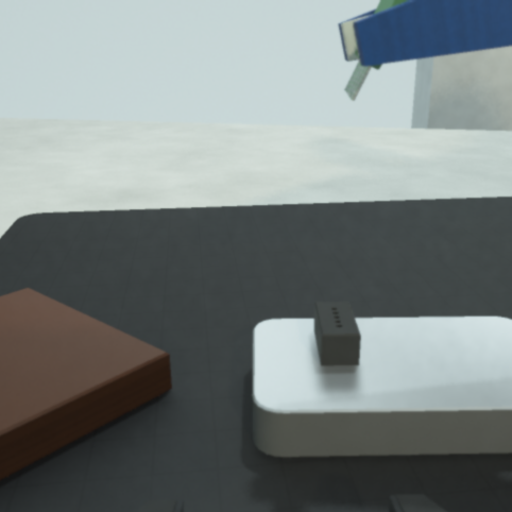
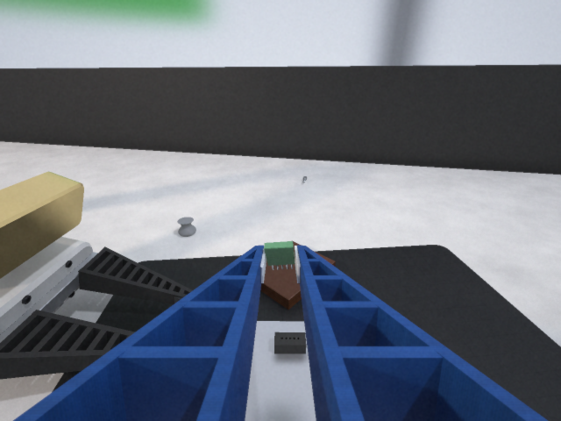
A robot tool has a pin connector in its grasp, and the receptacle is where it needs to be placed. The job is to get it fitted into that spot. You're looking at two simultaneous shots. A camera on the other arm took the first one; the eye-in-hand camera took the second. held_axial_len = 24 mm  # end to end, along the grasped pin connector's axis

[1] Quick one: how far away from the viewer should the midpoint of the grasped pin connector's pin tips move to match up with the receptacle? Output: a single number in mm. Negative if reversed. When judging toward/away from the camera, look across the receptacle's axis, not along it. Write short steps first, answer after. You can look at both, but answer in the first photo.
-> The first photo: tip at (349, 95), receptacle at (336, 317)
The second photo: tip at (282, 268), receptacle at (290, 338)
Let g be the gap along the axis, d the offset away from the first photo's camera, and s the offset to the right in the first photo
s ≈ 0.7 mm
In the first photo it looks 46.8 mm out along the axis: 0.91 g + 0.42 d = 46.8
In the second photo it looks -4.9 mm across the axis (right is positive): 1.0 d - 0.1 s = -4.9
Solving: g = 53.7 mm, d = -4.8 mm
Answer: 4.8

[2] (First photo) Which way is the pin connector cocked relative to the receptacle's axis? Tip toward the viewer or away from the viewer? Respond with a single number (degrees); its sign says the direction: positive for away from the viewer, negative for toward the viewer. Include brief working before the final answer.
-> If it were straight, the pin connector would be seen about 85° from end-on
It's seen about 84° from end-on
Its back end leans 85 - 84 = 1° toward the viewer, so its tip points away from the viewer
Answer: 1

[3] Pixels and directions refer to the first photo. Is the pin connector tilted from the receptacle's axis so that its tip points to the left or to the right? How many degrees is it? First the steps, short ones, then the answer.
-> Tip at (349, 95)
10 mm back along its center line: (372, 49)
If it were straight, that would be at (351, 44)
The difference has a component of 21.0 px to the right
At about 4.93 px/mm, that's 21.0 / 4.93 = 4.3 mm
Its back end leans asin(4.3 / 10) = 25° that way, so its tip points to the left
Answer: 25 degrees left
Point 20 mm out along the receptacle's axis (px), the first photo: (339, 241)
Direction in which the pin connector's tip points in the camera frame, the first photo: [-0.42, 0.81, 0.41]
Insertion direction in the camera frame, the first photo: [0.00, 0.92, 0.38]
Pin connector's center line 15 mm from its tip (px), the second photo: (280, 254)
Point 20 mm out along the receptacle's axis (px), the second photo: (290, 314)
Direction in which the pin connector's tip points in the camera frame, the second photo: [0.09, 0.63, 0.77]
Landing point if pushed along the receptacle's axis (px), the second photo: (282, 338)
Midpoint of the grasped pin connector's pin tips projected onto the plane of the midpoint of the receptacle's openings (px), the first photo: (339, 325)
